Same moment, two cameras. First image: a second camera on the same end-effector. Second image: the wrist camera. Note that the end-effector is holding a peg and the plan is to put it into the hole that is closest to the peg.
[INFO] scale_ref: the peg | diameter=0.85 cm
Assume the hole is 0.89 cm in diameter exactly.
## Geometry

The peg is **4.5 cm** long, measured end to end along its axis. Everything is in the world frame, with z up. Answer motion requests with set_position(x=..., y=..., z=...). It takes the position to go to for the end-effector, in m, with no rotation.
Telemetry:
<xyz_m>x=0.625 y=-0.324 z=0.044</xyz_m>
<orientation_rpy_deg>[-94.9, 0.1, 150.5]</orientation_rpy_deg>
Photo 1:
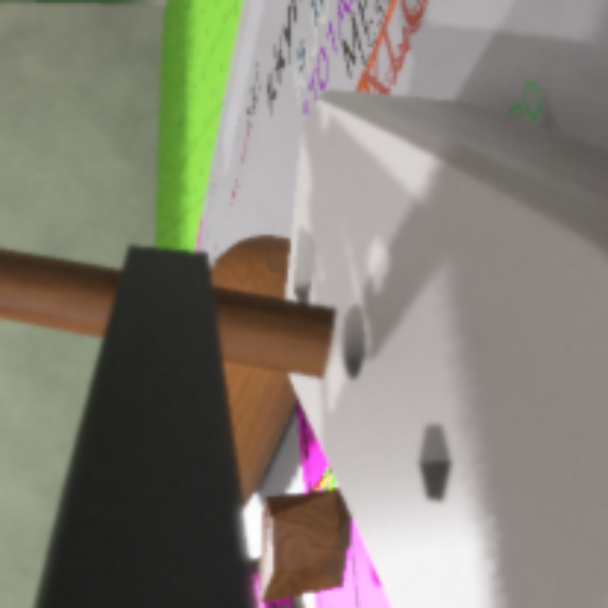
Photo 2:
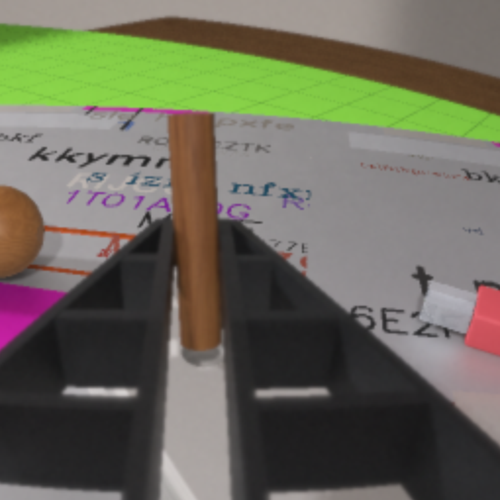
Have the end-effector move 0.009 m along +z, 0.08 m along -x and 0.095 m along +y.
set_position(x=0.545, y=-0.229, z=0.053)
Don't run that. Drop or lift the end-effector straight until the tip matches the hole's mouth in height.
set_position(x=0.625, y=-0.324, z=0.041)
